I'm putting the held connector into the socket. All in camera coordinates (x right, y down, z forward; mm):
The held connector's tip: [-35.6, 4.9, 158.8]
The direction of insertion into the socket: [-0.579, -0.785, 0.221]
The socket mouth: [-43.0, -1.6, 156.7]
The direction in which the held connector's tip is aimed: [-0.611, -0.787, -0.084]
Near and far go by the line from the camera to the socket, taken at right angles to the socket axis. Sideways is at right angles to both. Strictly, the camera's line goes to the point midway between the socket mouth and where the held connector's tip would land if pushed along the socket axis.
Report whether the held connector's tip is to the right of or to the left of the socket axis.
right

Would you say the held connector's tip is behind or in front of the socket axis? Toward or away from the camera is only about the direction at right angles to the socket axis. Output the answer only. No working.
behind

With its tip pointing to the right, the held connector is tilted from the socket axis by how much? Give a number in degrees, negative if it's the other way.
-5

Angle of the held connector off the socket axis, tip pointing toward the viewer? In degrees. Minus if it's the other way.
17
